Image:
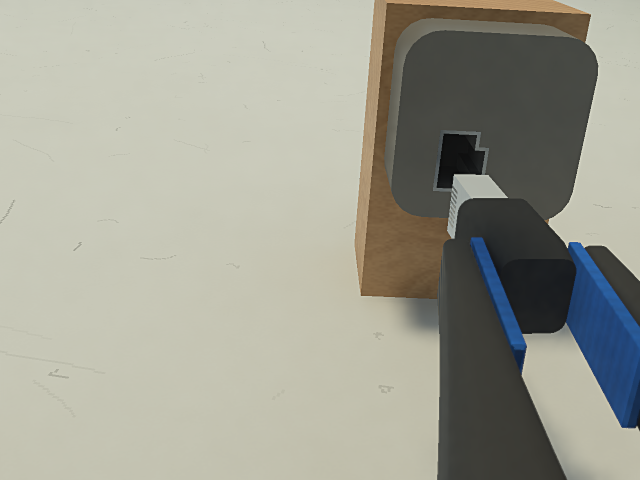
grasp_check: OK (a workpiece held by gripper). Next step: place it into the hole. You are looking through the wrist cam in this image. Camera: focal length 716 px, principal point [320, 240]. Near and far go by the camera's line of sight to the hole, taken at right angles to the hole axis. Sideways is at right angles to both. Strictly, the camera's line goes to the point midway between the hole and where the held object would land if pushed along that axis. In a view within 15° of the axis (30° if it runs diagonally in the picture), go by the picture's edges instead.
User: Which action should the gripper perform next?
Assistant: Tilt the workpiece's rear end 3° left and 2° toward the camera, pivoting on its tip. Shift the workpiece 2.0 mm right and 2.7 mm toward the camera. Then push it straight in.
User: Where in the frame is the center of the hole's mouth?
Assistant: [456, 161]
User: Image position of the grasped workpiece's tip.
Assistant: [466, 202]
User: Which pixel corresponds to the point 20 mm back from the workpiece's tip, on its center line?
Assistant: [498, 247]
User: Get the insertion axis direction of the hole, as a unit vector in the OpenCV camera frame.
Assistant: [-0.01, -0.42, 0.91]
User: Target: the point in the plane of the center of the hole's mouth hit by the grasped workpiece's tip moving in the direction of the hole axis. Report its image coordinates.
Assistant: [453, 176]
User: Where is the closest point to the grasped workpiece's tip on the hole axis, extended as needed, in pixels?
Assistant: [470, 186]
